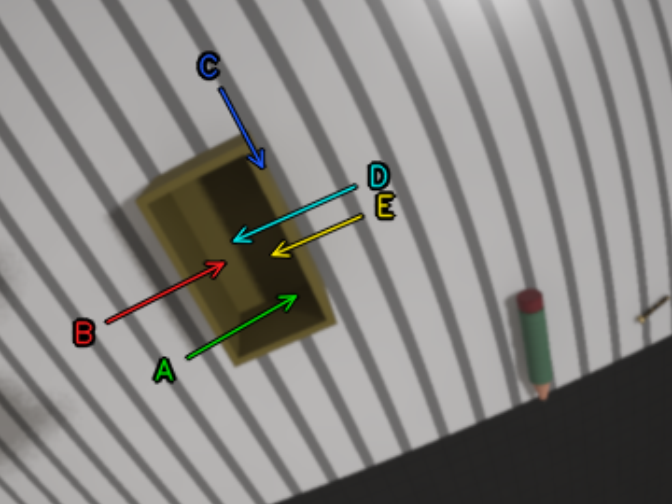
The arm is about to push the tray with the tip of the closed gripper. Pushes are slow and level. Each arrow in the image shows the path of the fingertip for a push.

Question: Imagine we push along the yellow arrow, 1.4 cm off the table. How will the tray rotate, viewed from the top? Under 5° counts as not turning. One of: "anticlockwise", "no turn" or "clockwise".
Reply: clockwise

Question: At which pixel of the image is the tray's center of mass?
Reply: (241, 241)

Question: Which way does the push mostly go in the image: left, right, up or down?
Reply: left

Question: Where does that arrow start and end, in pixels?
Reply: From (361, 216) to (272, 254)
